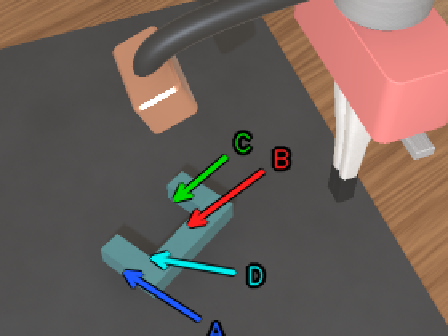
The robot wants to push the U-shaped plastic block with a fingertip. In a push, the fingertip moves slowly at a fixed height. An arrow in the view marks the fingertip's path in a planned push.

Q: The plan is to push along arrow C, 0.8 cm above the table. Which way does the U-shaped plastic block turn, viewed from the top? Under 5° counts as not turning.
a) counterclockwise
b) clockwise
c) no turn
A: a
